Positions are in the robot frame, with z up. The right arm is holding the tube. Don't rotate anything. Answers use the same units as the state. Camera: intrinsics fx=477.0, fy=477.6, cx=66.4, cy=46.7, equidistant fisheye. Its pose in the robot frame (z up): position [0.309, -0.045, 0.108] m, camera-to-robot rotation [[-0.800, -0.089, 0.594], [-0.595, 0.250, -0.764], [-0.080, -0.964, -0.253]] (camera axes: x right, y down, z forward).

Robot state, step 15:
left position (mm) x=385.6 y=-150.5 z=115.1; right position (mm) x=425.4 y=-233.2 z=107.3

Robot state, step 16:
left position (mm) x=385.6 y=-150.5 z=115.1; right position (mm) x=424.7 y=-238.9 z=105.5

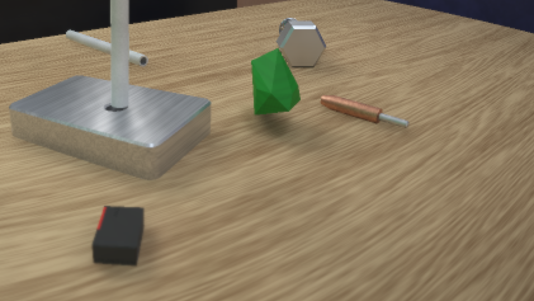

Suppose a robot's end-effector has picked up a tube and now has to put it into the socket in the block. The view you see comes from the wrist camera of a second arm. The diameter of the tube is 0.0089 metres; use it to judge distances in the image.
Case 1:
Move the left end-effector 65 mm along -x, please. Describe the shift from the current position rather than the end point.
x=-65.0 y=0.0 z=0.0
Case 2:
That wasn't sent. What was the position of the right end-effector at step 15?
x=425.4 y=-233.2 z=107.3
